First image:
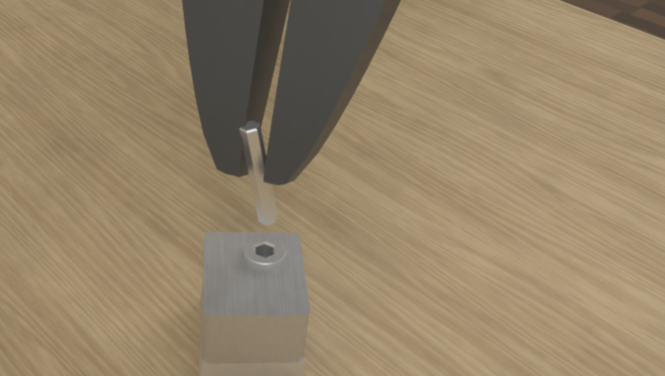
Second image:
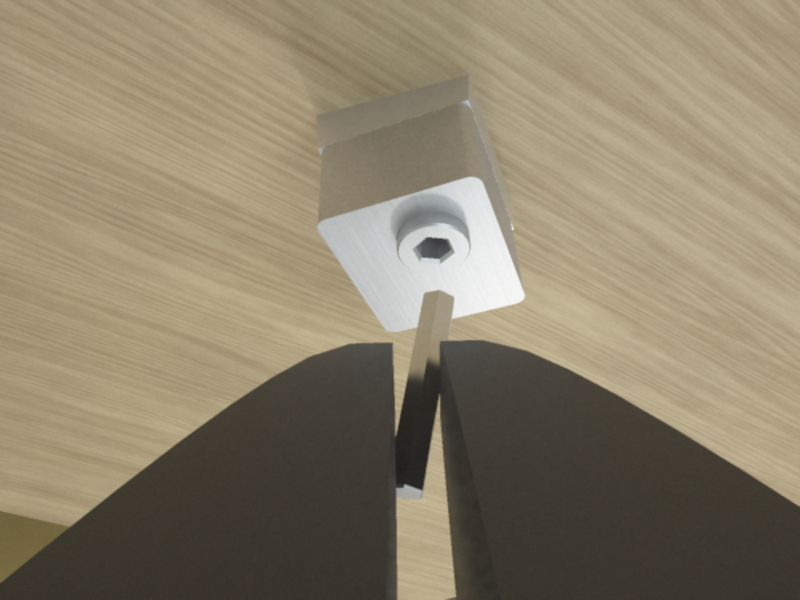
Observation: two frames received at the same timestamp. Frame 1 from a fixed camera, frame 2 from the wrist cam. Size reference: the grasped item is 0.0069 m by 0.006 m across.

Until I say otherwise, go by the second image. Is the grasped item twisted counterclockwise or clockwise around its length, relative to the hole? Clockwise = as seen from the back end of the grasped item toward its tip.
clockwise
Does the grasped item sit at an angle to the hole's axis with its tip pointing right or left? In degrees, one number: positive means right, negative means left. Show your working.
Tip at [439, 298]
30 mm back along its center line: [413, 441]
If it were straight, that would be at [451, 438]
The difference has a component of 37.9 px left
At about 5.93 px/mm, that's 37.9 / 5.93 = 6.4 mm
Its back end leans asin(6.4 / 30) = 12° that way, so its tip points right
So: +12
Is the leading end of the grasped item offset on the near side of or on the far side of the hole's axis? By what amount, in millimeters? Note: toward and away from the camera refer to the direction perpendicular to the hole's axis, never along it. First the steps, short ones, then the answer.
The second image: tip at [439, 298], hole at [433, 250]
The first image: tip at [268, 219], hole at [264, 249]
Let g be the gap along the axis, d the offset away from the second image's camera, and s the offset to the right in the second image
s ≈ 0.3 mm
In the second image it looks 9.3 mm out along the axis: 0.74 g + 0.67 d = 9.3
In the first image it looks 10.2 mm out along the axis: 0.75 g - 0.65 d - 0.1 s = 10.2
Solving: g = 13.1 mm, d = -0.6 mm
So: 0.6 mm to the near side
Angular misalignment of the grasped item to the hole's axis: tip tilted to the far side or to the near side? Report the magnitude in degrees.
3 deg to the near side
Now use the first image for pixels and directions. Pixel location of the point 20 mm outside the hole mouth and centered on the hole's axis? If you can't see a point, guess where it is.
[268, 204]
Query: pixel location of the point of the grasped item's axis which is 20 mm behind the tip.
[259, 173]
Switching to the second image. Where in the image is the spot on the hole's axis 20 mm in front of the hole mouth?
[440, 329]
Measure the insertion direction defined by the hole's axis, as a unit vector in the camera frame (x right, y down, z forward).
[-0.03, -0.79, 0.62]
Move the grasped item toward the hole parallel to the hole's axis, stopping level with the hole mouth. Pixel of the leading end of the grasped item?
[435, 248]
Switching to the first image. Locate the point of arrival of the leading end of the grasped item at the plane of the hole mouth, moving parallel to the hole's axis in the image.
[266, 248]
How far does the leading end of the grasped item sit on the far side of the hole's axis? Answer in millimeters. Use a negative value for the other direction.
+0.5
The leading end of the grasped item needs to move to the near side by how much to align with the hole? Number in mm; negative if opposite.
+0.5
